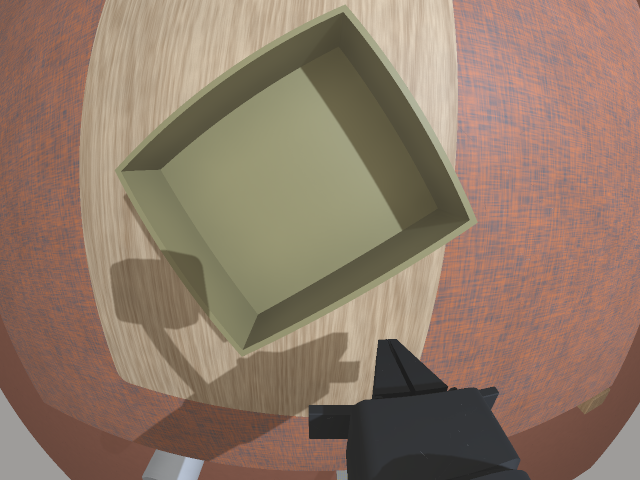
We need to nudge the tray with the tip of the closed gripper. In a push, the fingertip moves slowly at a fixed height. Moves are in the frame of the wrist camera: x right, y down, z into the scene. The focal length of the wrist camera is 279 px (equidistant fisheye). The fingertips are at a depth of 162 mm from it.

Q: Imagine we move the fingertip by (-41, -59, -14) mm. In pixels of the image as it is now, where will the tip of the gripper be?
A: (320, 255)

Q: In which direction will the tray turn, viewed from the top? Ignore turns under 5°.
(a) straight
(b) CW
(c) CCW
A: a

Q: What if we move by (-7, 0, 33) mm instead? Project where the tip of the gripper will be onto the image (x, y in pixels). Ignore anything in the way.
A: (366, 332)

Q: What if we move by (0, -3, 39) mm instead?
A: (374, 325)

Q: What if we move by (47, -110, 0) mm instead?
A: (456, 174)

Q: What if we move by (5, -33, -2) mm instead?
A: (397, 297)

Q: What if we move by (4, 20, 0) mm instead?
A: (389, 375)

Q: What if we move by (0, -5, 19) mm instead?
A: (380, 332)
